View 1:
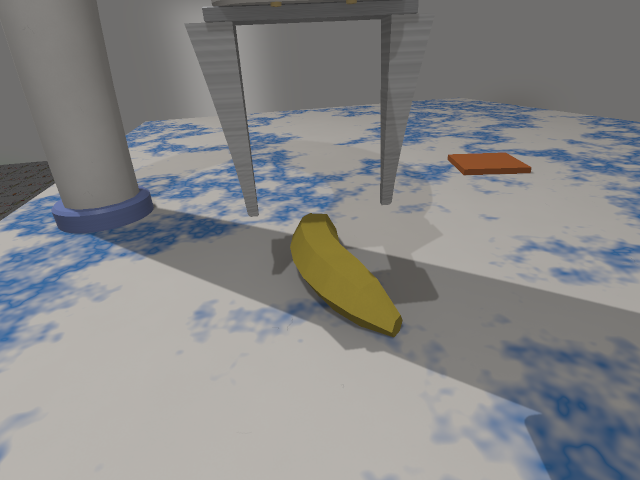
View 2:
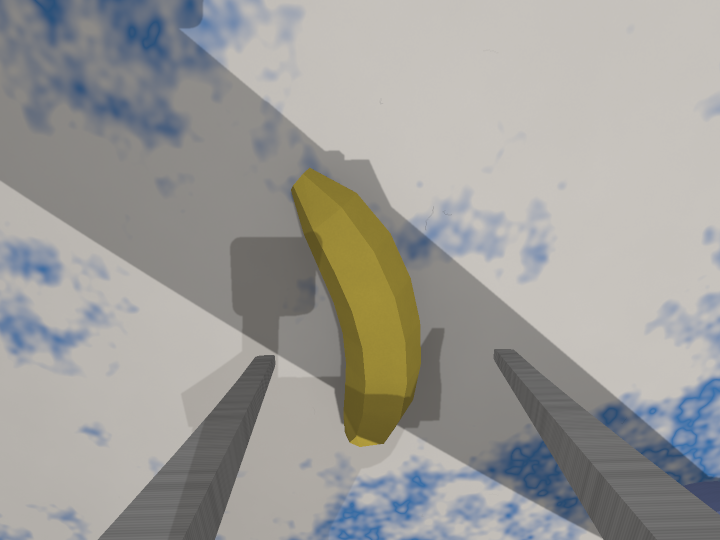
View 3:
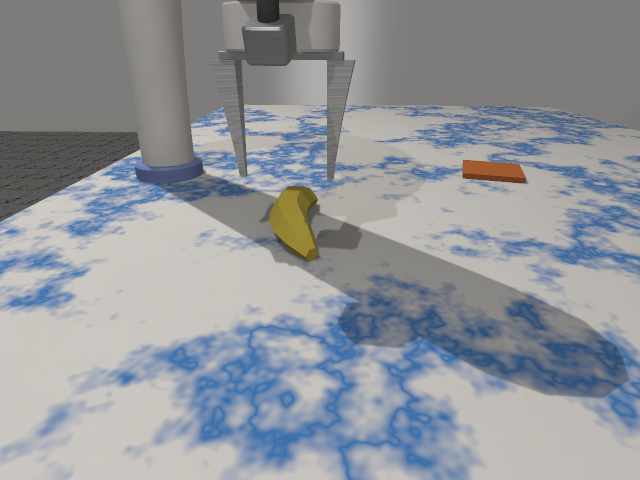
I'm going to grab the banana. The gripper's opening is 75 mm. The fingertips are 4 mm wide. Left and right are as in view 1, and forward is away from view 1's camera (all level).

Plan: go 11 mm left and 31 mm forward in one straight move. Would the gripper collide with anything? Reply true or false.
false
